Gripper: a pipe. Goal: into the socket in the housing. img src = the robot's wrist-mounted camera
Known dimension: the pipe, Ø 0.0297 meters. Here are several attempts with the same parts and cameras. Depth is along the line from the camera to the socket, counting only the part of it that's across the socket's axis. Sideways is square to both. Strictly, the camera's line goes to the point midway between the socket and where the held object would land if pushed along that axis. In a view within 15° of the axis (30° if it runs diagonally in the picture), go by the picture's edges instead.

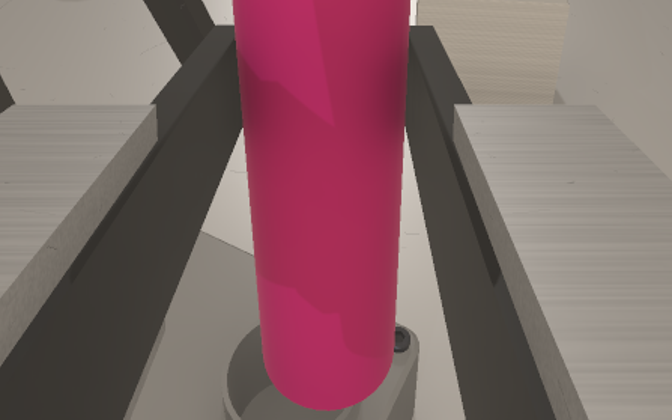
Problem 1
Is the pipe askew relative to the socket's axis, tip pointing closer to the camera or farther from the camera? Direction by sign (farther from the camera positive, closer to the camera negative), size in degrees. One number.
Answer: 0
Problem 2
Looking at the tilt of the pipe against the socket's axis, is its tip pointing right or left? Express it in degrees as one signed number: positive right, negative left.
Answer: 0
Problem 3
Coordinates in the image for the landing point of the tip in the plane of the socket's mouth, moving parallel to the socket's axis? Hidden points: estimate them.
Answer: [328, 371]

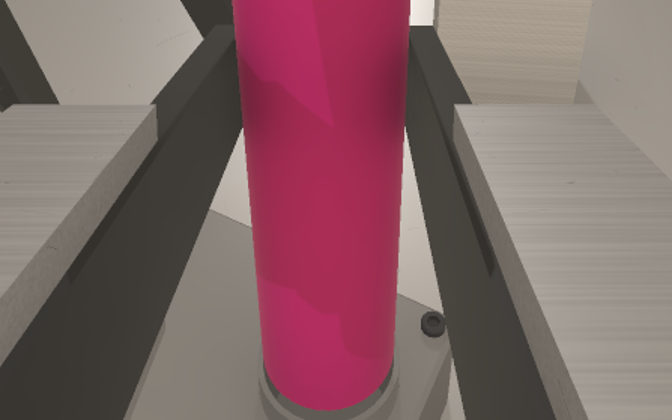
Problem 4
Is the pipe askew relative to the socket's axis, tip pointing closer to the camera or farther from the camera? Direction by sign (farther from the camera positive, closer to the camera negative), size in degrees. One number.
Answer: 0
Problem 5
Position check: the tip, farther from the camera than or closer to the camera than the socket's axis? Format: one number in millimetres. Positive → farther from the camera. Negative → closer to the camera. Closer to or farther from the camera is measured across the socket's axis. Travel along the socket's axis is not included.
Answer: 0
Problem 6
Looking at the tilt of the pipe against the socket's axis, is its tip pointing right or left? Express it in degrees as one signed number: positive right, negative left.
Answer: 0
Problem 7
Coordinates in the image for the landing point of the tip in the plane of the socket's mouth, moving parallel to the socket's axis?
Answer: [328, 355]

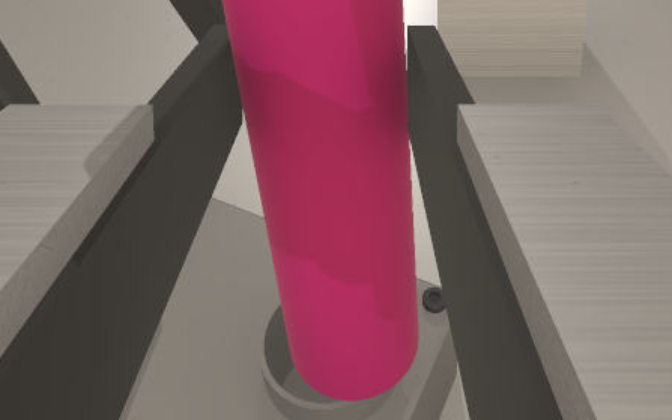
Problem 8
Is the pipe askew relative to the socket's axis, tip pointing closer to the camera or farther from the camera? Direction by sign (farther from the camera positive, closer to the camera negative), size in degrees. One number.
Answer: 0
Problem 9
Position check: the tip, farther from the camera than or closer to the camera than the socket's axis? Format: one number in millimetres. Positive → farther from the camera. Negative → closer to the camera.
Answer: -1
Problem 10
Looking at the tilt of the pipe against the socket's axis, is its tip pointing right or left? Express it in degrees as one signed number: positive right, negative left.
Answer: 0
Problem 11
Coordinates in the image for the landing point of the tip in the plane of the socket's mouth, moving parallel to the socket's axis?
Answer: [354, 337]

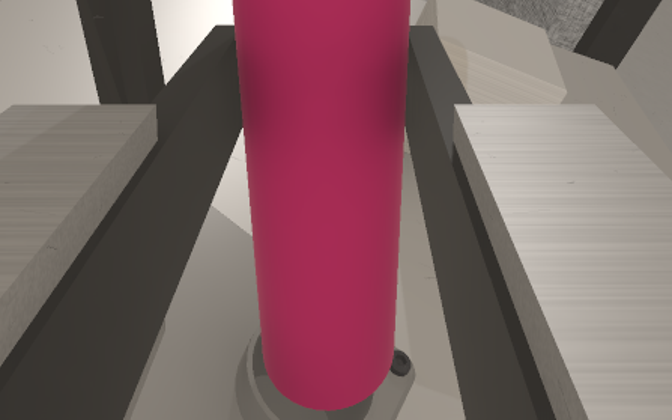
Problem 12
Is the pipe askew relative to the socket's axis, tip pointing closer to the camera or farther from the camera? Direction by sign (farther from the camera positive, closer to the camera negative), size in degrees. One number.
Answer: 12
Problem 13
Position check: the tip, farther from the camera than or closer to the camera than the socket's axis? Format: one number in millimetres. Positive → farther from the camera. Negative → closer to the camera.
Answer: 0
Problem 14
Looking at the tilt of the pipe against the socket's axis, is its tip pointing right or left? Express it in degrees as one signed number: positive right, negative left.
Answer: 19
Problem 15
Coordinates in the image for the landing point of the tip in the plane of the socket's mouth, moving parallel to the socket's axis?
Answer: [314, 369]
